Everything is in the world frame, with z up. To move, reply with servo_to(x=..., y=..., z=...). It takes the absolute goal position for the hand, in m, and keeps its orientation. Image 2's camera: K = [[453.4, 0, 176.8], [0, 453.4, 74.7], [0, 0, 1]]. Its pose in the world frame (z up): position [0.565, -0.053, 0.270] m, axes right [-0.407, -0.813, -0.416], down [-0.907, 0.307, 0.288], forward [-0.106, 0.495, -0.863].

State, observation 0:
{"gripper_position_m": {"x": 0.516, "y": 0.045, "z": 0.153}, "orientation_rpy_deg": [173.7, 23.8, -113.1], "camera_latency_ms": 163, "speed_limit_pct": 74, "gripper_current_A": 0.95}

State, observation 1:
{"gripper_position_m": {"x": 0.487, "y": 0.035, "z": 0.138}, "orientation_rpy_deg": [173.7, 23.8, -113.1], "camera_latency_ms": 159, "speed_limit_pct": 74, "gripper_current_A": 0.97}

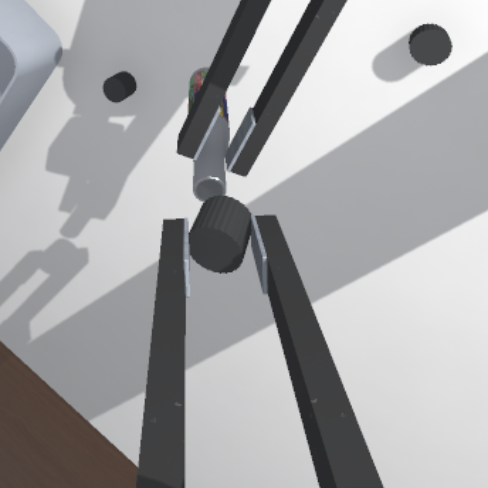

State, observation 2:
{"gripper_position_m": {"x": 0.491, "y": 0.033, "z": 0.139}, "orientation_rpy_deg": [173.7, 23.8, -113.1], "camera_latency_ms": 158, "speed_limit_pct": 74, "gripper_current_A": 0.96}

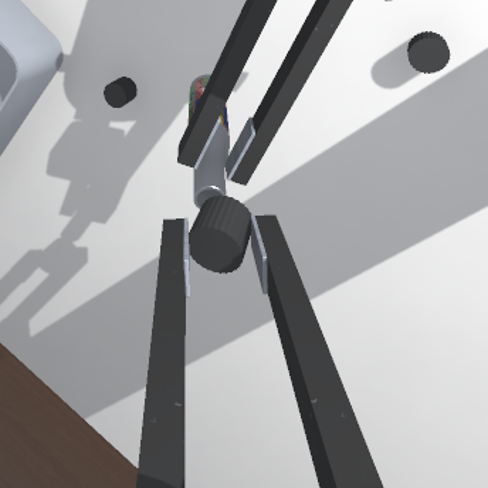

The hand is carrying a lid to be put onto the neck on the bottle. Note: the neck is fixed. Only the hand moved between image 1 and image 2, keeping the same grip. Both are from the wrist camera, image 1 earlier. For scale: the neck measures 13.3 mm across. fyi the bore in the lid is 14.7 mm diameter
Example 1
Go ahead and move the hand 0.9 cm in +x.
servo_to(x=0.500, y=0.033, z=0.139)

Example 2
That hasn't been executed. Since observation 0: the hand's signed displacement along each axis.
{"x": -0.025, "y": -0.012, "z": -0.014}

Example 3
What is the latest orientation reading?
[173.7, 23.8, -113.1]

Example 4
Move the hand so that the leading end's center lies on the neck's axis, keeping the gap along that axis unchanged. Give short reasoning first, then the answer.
Now at {"x": 0.491, "y": 0.033, "z": 0.139}
Move by {"x": -0.001, "y": 0.007, "z": 0.002}
x: 0.491 - 0.001 = 0.490
y: 0.033 + 0.007 = 0.040
z: 0.139 + 0.002 = 0.141
Answer: servo_to(x=0.490, y=0.040, z=0.141)
